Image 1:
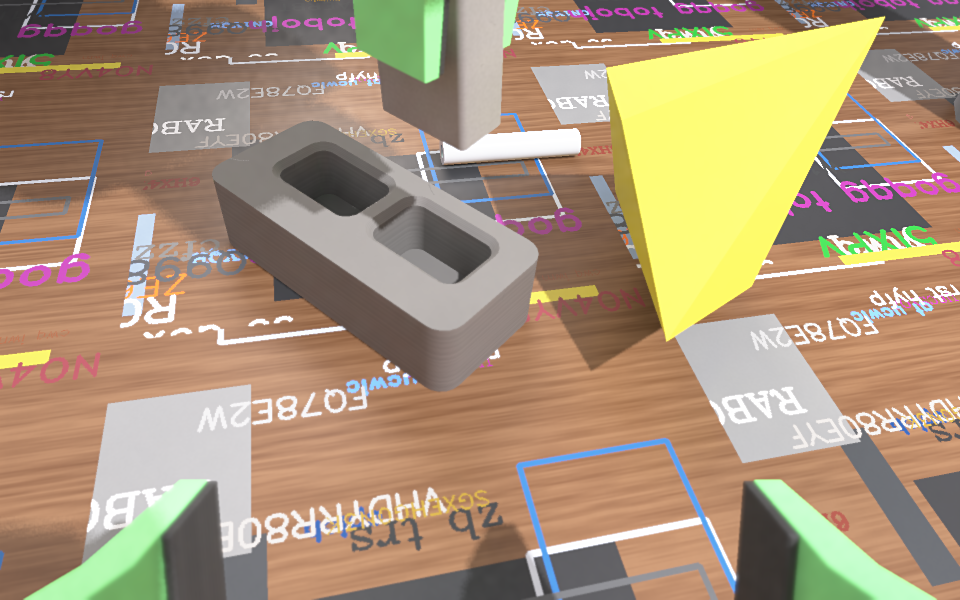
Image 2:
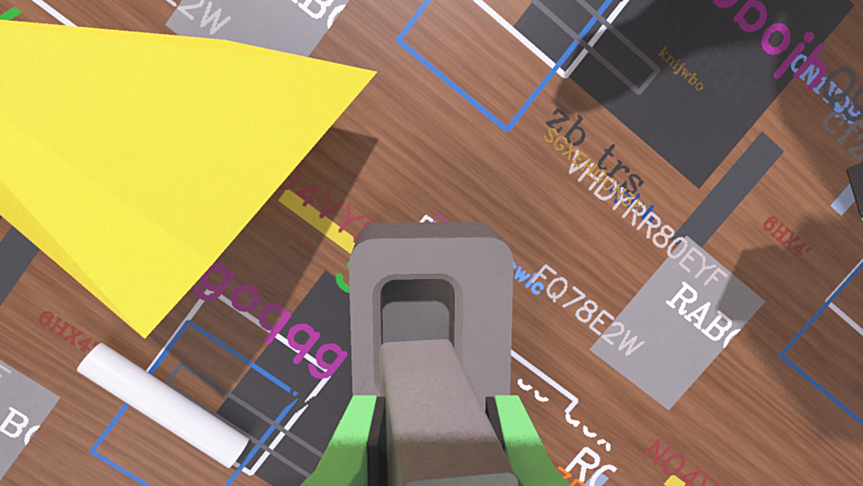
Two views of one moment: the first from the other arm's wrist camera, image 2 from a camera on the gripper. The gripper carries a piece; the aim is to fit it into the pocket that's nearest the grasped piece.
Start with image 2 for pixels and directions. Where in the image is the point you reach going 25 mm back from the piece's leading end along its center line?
[434, 471]
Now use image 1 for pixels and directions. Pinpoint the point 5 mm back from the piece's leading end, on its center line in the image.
[440, 97]
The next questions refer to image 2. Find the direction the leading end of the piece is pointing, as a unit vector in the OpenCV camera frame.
[-0.15, -0.19, 0.97]
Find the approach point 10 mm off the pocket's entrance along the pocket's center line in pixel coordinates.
[419, 352]
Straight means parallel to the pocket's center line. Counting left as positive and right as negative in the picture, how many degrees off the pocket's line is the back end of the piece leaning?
-5.1°
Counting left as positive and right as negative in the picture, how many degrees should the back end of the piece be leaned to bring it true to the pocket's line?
5.1°
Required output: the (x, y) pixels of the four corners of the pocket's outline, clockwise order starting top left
[379, 281], [455, 280], [454, 391], [381, 393]
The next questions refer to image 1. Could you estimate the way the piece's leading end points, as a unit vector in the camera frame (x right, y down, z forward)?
[-0.01, 0.63, 0.77]
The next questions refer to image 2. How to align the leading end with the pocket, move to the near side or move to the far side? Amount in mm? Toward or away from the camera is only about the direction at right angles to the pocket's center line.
far side, 0.7 mm
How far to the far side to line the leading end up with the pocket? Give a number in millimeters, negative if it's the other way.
0.7
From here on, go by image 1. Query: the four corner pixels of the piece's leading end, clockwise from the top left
[380, 108], [421, 81], [503, 122], [463, 153]
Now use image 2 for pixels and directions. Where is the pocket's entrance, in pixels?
[418, 337]
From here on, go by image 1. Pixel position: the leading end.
[441, 115]
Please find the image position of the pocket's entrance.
[432, 237]
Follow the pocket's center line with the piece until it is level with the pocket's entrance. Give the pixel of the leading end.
[437, 235]
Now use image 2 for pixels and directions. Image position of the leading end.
[416, 401]
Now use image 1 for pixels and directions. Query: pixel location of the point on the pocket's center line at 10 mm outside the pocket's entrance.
[432, 209]
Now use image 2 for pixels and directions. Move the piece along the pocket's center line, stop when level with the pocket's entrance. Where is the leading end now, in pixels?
[412, 335]
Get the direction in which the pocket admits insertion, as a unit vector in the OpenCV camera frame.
[-0.06, -0.19, 0.98]
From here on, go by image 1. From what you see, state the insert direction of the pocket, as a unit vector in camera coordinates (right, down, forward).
[-0.07, 0.68, 0.73]
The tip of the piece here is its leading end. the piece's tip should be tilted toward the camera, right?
yes
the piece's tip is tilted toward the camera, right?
no
